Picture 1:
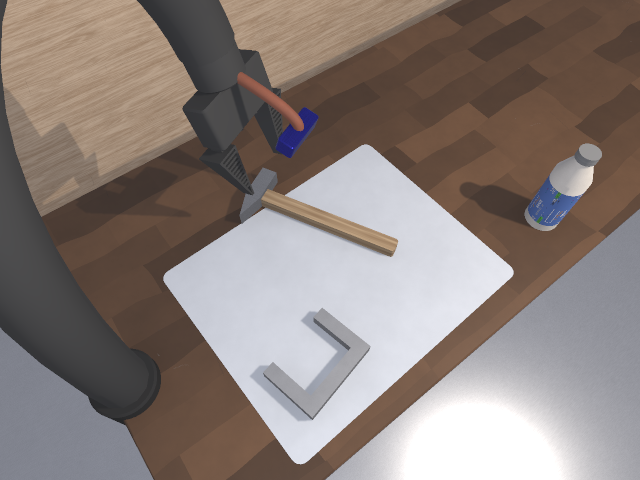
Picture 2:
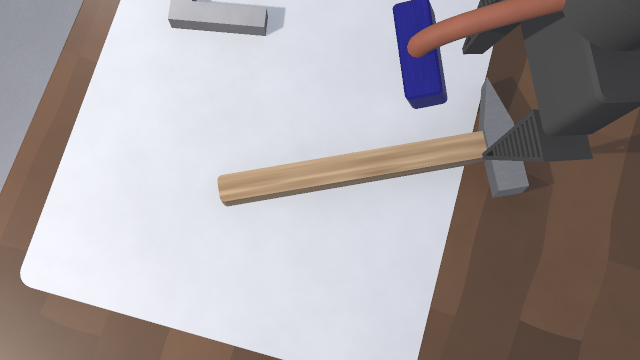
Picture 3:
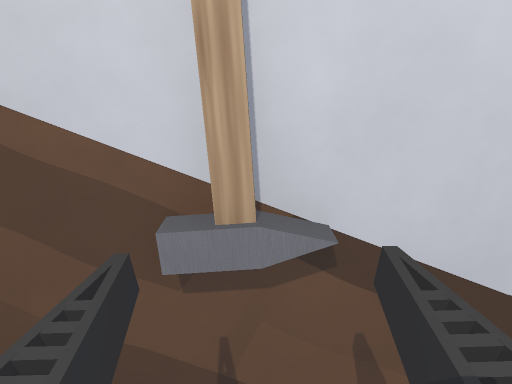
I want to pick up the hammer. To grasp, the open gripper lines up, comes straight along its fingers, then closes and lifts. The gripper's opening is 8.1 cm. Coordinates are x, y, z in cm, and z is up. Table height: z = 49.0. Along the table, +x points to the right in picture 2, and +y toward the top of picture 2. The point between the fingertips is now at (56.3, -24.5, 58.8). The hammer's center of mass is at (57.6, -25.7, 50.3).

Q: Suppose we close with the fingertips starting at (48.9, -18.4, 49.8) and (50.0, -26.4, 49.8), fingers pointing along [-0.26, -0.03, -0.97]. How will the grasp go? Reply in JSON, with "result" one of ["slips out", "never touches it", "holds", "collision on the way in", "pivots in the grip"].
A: {"result": "collision on the way in"}
